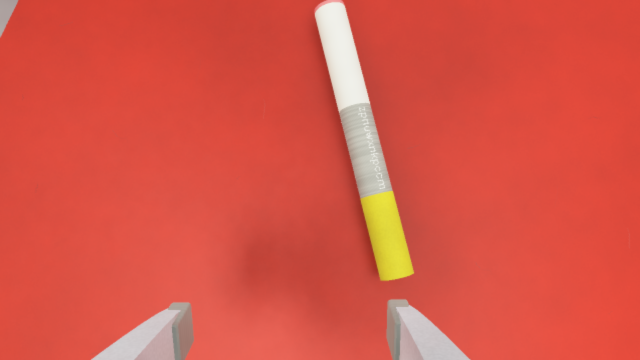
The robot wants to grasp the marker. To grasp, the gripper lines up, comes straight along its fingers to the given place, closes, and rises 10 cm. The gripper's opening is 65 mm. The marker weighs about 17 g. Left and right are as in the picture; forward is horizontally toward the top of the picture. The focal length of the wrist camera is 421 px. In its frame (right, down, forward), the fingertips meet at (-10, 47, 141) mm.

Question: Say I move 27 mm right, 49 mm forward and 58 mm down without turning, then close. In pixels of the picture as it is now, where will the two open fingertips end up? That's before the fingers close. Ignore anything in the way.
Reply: (287, 193) and (420, 191)

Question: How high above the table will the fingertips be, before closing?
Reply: 8 mm

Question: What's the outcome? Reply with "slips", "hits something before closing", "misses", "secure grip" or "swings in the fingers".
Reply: secure grip
